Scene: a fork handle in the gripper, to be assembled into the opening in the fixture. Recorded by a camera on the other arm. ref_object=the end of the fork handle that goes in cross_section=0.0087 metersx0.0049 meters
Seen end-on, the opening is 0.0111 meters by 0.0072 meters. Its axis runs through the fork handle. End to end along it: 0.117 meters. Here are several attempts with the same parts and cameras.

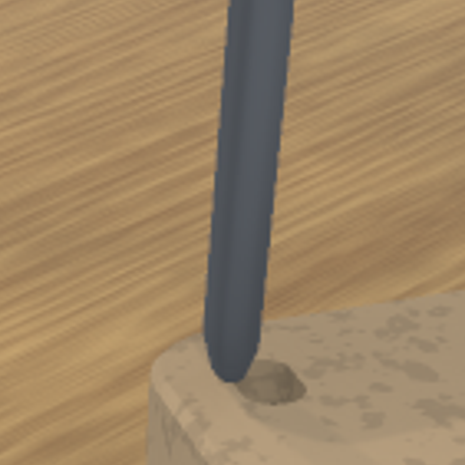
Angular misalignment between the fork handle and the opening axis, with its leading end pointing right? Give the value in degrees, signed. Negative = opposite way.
-1

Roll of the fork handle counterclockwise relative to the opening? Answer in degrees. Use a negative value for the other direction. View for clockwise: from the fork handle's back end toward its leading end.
0

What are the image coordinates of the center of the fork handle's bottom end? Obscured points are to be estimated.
x=227, y=371

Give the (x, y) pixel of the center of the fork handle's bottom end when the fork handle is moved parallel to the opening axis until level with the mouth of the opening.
x=227, y=373

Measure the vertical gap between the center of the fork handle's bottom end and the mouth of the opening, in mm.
0 mm

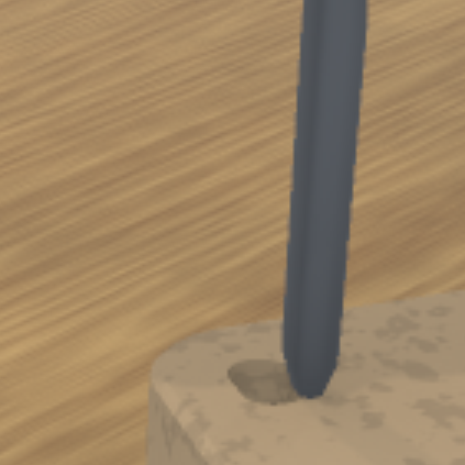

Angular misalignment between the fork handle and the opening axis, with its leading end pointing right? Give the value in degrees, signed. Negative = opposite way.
2

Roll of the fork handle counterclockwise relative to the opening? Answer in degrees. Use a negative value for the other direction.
-5

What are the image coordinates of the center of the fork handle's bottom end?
x=307, y=387

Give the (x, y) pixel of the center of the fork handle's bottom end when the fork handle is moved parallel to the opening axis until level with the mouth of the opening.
x=306, y=388

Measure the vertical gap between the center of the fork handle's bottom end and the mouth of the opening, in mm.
0 mm

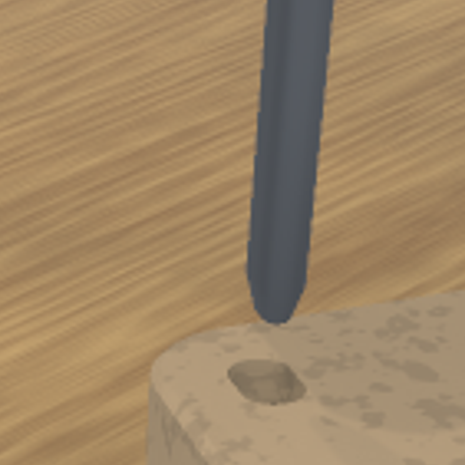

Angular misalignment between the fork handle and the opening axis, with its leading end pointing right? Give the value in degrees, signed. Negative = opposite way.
0

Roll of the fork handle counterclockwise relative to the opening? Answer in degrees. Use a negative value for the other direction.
0

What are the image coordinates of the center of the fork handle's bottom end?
x=272, y=313

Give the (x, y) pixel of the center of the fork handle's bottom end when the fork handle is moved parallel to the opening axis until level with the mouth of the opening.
x=266, y=381

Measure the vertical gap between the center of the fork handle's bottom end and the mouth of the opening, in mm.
8 mm

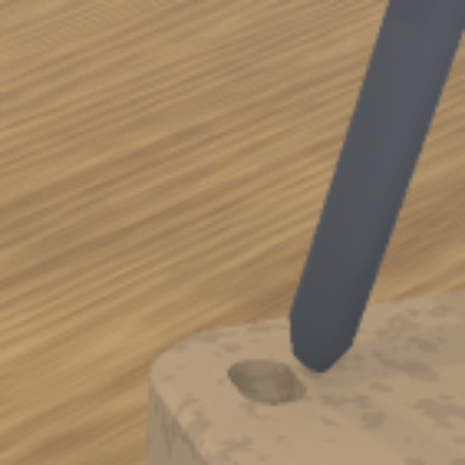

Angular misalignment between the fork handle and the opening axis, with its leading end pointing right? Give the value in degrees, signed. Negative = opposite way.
-11

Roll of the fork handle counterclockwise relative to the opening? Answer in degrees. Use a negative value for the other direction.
14

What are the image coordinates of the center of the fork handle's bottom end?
x=310, y=358

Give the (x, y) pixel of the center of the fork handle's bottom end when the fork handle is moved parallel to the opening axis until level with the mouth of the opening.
x=308, y=374

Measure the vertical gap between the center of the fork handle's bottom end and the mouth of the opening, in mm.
2 mm

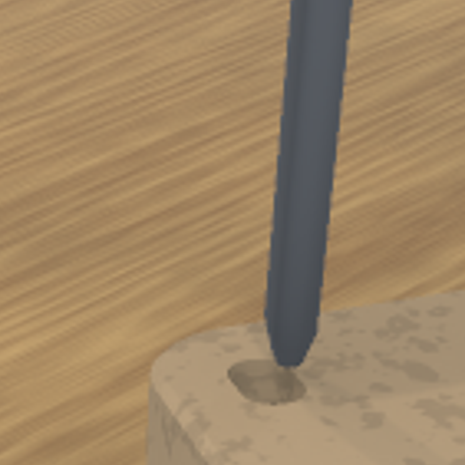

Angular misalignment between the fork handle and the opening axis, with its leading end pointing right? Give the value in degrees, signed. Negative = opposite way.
0

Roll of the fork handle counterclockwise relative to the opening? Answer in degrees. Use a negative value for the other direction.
-9

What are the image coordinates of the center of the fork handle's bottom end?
x=287, y=356

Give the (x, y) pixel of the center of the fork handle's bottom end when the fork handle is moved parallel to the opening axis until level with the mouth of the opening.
x=285, y=371

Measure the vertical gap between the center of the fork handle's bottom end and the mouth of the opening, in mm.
2 mm

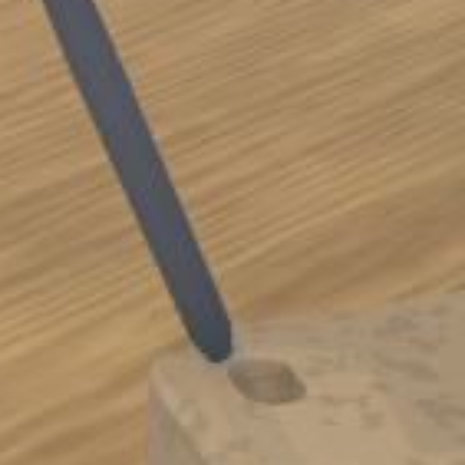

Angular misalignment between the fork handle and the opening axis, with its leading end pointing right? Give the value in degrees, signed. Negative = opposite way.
22

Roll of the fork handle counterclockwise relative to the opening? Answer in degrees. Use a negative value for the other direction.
-9

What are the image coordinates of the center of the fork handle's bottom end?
x=218, y=349

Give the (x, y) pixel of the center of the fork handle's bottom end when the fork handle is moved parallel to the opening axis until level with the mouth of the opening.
x=218, y=355

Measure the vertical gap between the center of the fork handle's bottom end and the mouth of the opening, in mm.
1 mm

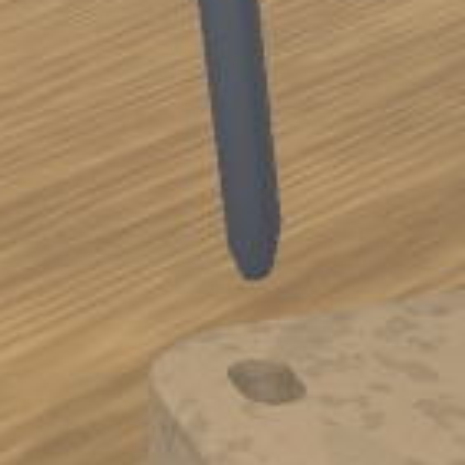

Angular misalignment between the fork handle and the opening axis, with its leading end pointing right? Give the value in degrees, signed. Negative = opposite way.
10

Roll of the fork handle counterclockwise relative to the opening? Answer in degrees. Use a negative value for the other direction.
-33

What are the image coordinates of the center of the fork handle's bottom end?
x=258, y=269

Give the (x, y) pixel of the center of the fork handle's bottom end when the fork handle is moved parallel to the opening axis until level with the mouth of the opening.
x=250, y=370

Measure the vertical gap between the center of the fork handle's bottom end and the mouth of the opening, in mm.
12 mm

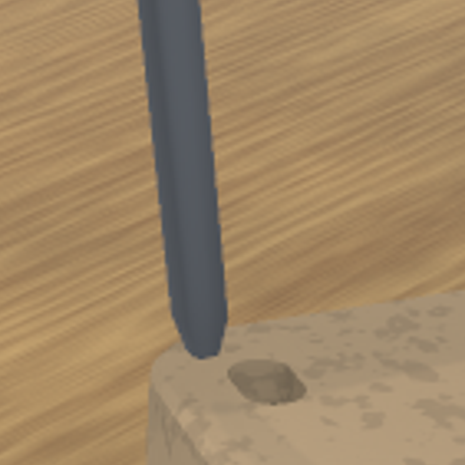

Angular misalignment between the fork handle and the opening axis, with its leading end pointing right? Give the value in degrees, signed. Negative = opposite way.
9

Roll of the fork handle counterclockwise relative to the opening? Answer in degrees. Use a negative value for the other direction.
0

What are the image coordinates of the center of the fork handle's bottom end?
x=202, y=350

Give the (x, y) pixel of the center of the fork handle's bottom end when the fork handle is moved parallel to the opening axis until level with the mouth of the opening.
x=200, y=389

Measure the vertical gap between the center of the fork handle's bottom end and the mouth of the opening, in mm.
5 mm
